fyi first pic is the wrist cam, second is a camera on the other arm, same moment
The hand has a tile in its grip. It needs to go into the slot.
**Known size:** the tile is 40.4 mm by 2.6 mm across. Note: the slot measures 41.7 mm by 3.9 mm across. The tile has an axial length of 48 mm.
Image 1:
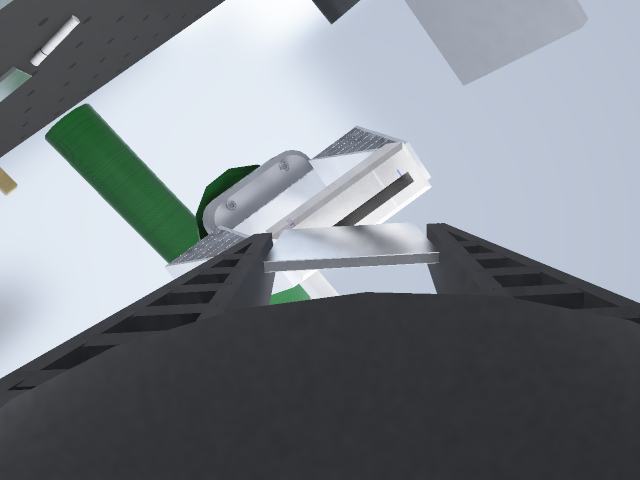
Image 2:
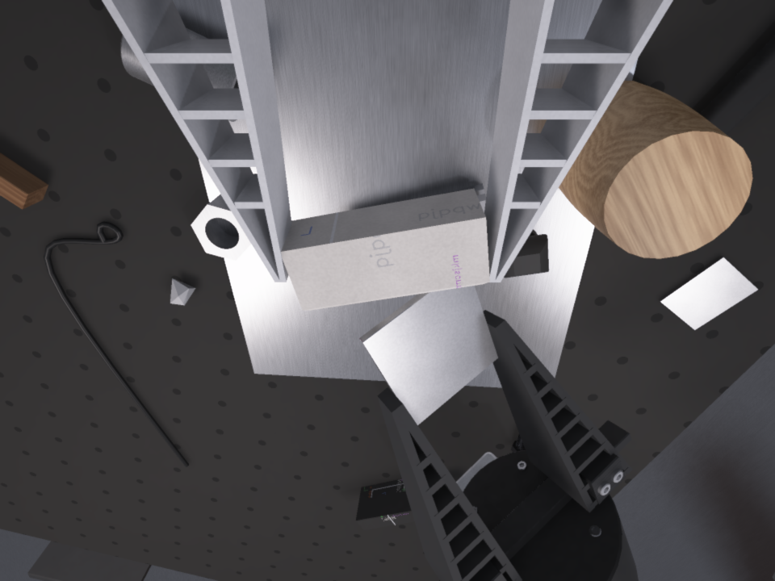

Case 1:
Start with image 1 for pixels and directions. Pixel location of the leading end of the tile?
[348, 229]
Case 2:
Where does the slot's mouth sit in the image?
[359, 213]
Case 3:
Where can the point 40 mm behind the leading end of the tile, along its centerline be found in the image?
[350, 255]
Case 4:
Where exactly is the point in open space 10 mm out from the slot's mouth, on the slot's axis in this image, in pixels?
[367, 216]
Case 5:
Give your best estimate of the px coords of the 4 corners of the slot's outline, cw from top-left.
[304, 246], [407, 171], [414, 181], [311, 256]
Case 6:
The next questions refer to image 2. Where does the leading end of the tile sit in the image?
[414, 299]
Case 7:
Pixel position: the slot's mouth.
[389, 286]
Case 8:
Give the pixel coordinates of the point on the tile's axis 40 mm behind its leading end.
[450, 377]
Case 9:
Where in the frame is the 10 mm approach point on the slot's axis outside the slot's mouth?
[395, 312]
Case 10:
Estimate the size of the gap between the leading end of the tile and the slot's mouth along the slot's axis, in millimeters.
5 mm
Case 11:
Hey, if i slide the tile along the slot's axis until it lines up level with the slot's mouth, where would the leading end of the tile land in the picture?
[411, 285]
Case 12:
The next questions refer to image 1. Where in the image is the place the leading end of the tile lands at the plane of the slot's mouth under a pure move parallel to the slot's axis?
[345, 227]
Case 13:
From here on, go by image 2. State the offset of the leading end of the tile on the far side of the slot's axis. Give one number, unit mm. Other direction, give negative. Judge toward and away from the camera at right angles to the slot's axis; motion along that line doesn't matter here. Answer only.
-2
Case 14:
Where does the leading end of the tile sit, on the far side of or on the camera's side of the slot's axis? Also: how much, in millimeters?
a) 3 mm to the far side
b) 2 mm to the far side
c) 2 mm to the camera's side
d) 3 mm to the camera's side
c
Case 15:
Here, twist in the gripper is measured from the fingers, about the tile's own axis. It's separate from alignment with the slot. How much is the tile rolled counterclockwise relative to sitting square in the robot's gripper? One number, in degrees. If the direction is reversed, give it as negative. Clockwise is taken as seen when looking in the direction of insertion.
0.0
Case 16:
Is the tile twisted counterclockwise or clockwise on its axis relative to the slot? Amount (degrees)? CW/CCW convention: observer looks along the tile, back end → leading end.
Clockwise, 31.4 degrees
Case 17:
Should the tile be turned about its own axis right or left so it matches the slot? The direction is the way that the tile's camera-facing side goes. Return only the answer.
Left
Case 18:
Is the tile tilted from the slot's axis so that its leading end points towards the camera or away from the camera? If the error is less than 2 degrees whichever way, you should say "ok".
Towards
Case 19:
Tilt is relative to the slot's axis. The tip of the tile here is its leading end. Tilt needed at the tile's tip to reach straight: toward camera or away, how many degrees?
Away, 3.4°
